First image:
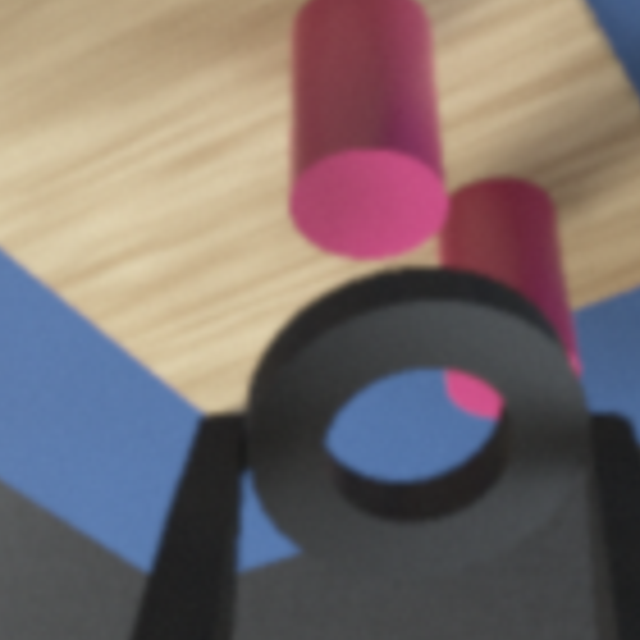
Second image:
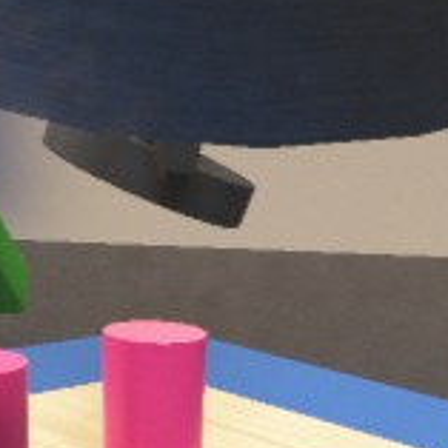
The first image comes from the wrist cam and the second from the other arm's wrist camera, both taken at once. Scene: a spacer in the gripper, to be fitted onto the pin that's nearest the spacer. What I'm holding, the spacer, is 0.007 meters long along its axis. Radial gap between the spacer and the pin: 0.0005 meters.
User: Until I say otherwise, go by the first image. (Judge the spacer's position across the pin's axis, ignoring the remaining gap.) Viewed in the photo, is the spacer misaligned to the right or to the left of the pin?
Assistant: Right

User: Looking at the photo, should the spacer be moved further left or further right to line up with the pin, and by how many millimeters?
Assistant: Further left, 4 mm

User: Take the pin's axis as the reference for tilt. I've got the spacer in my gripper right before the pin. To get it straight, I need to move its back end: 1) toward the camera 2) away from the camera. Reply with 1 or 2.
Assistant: 2

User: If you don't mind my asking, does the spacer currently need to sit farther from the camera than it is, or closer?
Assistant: closer

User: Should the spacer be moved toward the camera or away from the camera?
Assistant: toward the camera

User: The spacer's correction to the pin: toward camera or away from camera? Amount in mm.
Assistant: Toward camera, 3 mm.

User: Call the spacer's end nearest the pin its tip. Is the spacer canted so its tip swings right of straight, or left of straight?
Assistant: Left
